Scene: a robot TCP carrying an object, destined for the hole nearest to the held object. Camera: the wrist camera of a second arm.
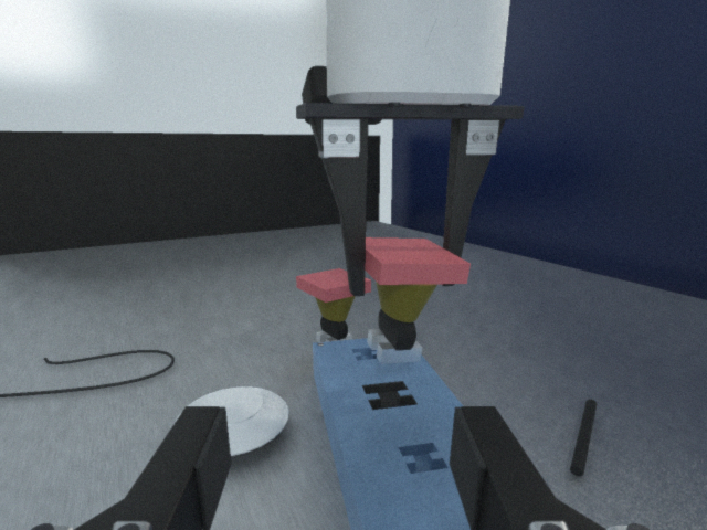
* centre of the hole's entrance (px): (388, 394)
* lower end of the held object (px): (392, 352)
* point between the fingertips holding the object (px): (403, 289)
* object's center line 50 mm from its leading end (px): (404, 270)
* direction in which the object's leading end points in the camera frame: [-0.09, 0.95, 0.31]
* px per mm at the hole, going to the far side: 0.9
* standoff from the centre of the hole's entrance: 27.7 mm
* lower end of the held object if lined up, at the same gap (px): (389, 351)
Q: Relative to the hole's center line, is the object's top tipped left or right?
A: right
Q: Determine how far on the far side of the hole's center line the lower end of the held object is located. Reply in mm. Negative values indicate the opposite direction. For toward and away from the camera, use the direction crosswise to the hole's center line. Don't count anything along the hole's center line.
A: -1.0
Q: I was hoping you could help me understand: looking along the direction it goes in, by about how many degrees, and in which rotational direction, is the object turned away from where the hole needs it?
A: 4.9° counterclockwise
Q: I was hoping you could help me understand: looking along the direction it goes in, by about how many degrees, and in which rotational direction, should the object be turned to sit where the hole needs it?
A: 4.9° clockwise
